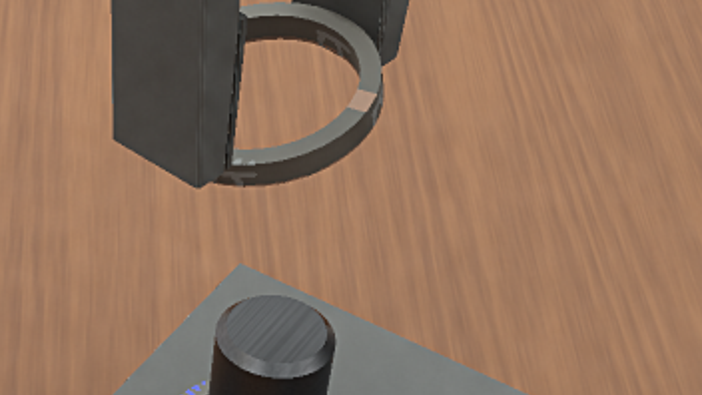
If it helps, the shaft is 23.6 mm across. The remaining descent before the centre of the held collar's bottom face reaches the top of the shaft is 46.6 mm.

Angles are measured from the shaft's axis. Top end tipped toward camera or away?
toward
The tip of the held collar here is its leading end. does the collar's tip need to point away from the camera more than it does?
no
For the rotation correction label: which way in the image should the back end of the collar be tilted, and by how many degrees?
Right, 13°
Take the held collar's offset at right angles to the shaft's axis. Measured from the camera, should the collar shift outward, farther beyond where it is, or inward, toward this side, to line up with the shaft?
Inward
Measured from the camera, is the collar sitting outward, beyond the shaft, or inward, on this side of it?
Outward
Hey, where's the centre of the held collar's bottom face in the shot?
(264, 103)
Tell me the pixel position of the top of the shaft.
(276, 328)
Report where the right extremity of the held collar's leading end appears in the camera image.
(383, 99)
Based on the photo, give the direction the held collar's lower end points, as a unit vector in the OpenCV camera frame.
[0.12, 0.60, 0.79]
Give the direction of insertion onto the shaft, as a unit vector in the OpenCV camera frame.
[-0.11, 0.68, 0.72]
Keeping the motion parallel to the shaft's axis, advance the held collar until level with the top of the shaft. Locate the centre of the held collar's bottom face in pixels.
(240, 302)
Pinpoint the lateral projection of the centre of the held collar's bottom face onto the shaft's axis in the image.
(305, 130)
